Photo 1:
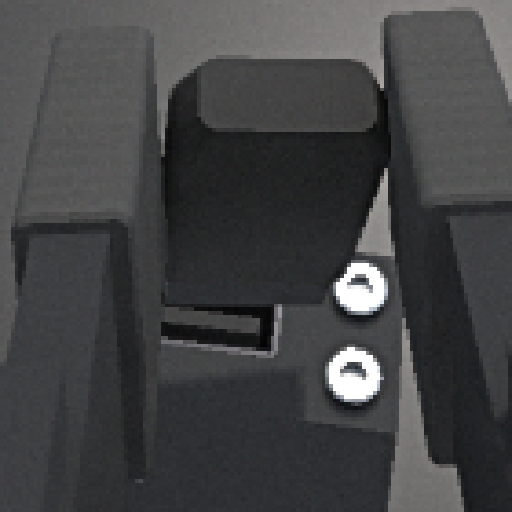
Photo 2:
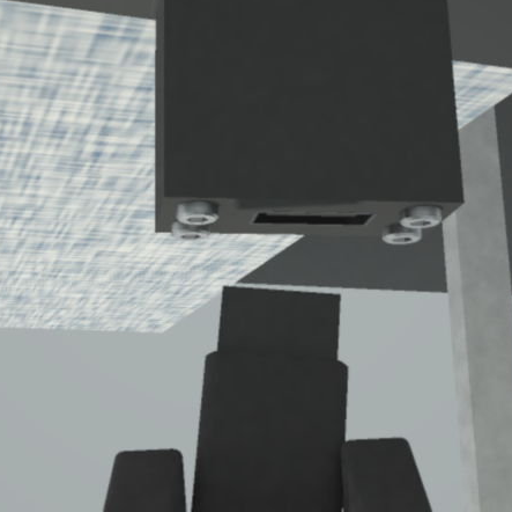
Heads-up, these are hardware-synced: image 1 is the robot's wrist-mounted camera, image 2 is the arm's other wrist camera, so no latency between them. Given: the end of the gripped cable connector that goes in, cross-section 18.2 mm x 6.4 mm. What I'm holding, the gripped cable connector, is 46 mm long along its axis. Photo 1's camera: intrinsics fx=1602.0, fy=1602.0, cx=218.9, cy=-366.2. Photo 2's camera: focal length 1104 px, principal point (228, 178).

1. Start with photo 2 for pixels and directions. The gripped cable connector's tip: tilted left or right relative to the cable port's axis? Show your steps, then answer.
Tip at (281, 295)
30 mm back along its center line: (267, 493)
If it were straight, that would be at (287, 495)
The difference has a component of 19.7 px left
At about 6.82 px/mm, that's 19.7 / 6.82 = 2.9 mm
Its back end leans asin(2.9 / 30) = 6° that way, so its tip points right
Answer: Right
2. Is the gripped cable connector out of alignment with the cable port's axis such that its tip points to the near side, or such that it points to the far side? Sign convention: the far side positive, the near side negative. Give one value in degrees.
5
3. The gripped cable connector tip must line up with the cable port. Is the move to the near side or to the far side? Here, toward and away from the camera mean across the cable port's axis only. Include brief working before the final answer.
Photo 2: tip at (281, 295), cable port at (312, 218)
Photo 1: tip at (242, 277), cable port at (199, 315)
Let g be the gap along the axis, d the offset away from photo 2's camera, and s the offset to the right in photo 2
s ≈ -5.3 mm
In photo 2 it looks 11.7 mm out along the axis: 0.97 g + 0.26 d = 11.7
In photo 1 it looks 3.6 mm out along the axis: 0.41 g + 0.91 d + 0.02 s = 3.6
Solving: g = 12.5 mm, d = -1.5 mm
Answer: Far side
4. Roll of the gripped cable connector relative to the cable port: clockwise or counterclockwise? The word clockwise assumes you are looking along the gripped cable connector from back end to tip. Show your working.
Across its tip, its midline runs from (223, 290) to (339, 299)
Matched to the cable port, that would run from (223, 288) to (338, 301)
So it's rolled about 9° counterclockwise
Answer: Counterclockwise
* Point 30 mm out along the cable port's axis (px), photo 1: (190, 192)
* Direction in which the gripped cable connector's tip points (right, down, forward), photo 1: [-0.08, 0.67, 0.74]
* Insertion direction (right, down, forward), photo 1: [0.02, 0.73, 0.68]
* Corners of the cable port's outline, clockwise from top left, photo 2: (258, 212), (373, 214), (363, 225), (252, 223)
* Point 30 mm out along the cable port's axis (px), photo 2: (320, 409)
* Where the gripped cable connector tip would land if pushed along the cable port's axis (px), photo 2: (278, 217)
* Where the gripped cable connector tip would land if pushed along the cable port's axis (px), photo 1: (243, 325)
